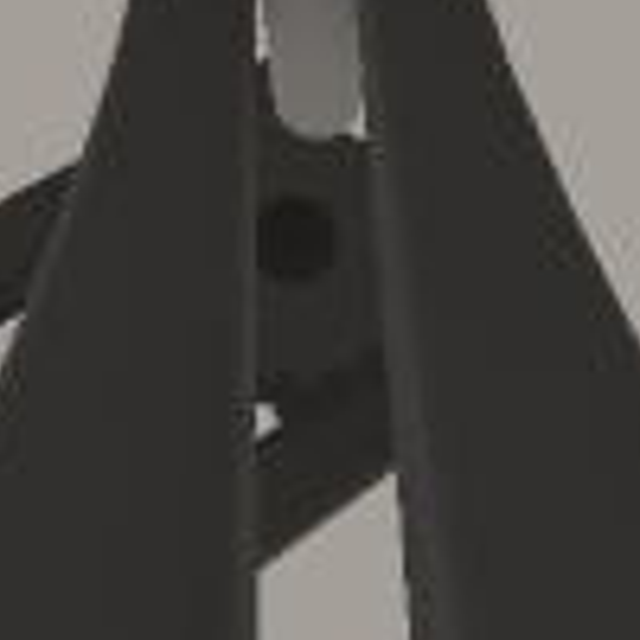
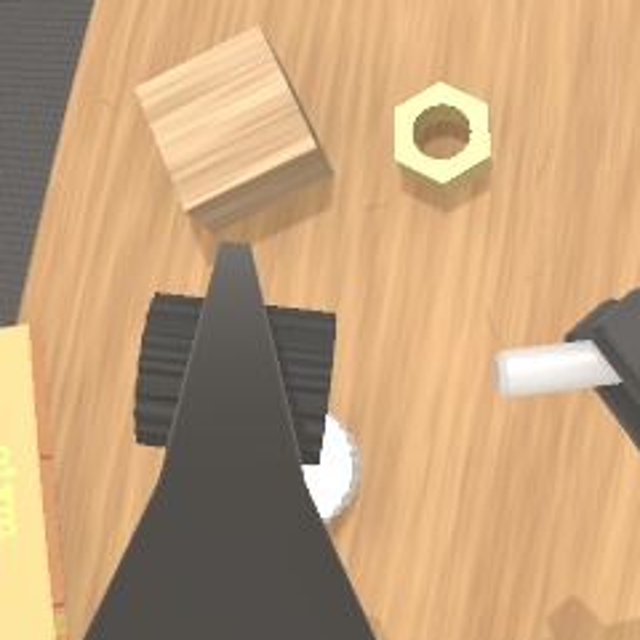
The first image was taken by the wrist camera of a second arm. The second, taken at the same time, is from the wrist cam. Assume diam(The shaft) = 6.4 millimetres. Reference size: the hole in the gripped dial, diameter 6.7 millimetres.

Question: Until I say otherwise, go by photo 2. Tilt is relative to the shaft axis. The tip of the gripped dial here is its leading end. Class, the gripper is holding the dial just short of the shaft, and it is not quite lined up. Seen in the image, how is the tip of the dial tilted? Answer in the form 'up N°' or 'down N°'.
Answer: down 13°
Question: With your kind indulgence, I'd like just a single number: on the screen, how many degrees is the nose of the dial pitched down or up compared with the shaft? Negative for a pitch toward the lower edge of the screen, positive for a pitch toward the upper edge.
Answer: -13°
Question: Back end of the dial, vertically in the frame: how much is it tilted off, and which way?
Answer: 13°, up
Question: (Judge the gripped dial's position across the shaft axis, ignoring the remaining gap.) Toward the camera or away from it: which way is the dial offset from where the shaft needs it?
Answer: Toward
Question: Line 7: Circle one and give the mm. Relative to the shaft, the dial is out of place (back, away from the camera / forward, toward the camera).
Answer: Forward, toward the camera, 3.1 mm
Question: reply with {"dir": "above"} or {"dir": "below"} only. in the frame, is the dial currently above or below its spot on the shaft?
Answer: {"dir": "above"}
